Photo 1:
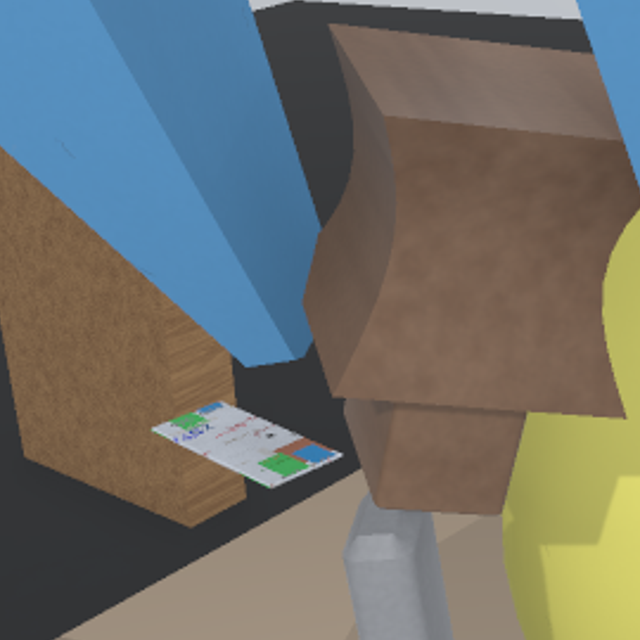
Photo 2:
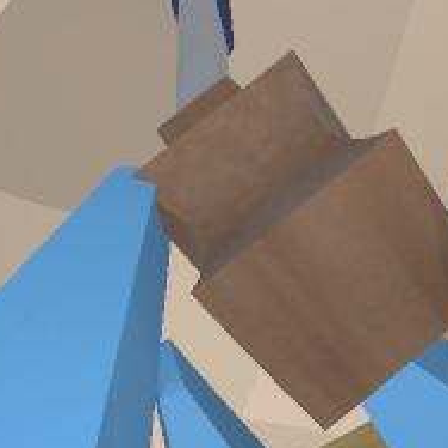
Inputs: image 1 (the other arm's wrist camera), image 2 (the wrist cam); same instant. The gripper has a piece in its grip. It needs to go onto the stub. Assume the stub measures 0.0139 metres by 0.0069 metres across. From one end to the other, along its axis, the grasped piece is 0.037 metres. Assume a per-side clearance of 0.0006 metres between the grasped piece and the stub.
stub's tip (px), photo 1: (383, 507)
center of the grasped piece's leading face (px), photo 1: (418, 461)
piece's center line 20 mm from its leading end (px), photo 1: (460, 267)
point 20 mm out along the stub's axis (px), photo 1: (347, 312)
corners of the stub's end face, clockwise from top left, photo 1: (374, 484), (409, 481), (393, 533), (356, 536)
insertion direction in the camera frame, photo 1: [0.20, 0.89, 0.40]
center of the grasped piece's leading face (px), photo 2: (227, 149)
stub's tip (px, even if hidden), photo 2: (208, 164)
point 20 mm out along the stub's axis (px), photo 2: (212, 250)
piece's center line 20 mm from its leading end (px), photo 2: (289, 219)
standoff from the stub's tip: 3 mm
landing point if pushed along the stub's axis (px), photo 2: (226, 138)
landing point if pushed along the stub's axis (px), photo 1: (423, 488)

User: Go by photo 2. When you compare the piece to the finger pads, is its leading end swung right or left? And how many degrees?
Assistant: 26 deg left

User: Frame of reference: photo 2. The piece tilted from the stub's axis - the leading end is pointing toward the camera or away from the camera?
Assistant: away

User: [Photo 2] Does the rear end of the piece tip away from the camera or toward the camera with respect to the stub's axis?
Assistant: toward

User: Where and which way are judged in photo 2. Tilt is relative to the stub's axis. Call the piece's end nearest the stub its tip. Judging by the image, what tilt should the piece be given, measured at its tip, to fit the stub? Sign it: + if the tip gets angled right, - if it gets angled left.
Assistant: 19°

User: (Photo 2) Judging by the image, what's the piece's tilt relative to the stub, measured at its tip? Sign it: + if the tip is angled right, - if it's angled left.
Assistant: -19°

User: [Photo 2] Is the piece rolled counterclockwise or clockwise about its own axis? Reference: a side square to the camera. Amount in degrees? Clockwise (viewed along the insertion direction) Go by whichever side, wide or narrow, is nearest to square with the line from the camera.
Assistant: 3 deg clockwise

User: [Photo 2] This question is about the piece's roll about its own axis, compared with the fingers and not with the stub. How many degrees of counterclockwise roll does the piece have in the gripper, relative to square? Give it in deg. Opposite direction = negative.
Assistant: 31

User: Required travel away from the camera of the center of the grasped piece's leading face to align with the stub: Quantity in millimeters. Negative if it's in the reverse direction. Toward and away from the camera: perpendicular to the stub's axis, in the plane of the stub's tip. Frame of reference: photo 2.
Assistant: 4

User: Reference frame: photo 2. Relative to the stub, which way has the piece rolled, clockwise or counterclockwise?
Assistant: counterclockwise

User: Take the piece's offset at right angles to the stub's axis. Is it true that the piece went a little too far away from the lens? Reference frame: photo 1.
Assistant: Yes

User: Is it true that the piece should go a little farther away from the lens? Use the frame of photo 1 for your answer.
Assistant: No
